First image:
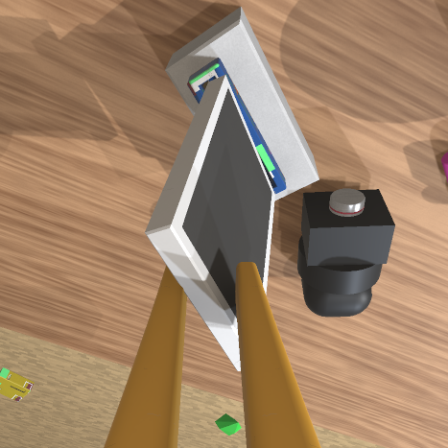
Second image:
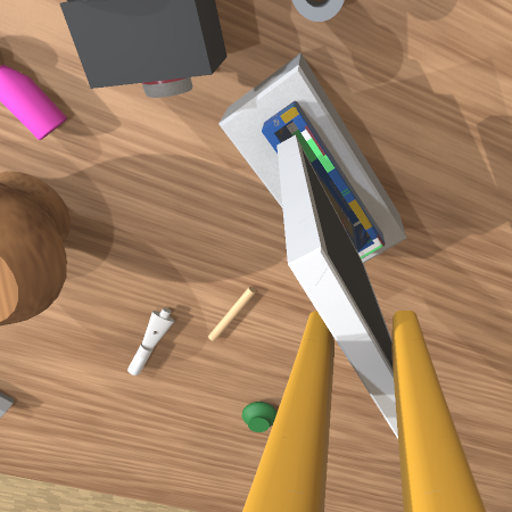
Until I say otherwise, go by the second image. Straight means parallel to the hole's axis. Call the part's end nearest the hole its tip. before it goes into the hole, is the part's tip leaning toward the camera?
no

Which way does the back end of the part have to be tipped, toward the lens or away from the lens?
Away from the lens

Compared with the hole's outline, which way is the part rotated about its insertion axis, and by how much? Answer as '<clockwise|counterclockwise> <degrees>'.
clockwise 7

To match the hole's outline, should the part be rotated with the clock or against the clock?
against

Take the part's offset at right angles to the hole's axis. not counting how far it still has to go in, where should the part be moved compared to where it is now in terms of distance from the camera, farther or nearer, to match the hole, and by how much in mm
nearer, 3.6 mm

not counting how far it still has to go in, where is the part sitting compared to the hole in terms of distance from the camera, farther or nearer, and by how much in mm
farther, 3.6 mm

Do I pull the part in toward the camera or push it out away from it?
Pull it in toward the camera, 3.6 mm.

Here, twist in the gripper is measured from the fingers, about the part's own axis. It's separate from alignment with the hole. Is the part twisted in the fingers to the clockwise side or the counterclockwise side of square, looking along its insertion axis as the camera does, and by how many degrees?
the counterclockwise side, 25 degrees

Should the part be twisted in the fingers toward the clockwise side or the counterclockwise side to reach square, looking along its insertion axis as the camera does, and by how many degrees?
the clockwise side, 25 degrees

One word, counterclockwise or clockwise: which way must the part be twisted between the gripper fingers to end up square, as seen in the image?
clockwise

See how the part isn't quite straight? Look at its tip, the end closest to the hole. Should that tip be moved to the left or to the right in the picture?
Right

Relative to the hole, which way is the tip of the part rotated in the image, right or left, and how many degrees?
Left, 5 degrees

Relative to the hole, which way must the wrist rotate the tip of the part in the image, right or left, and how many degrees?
Right, 5 degrees

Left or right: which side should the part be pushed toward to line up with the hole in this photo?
right
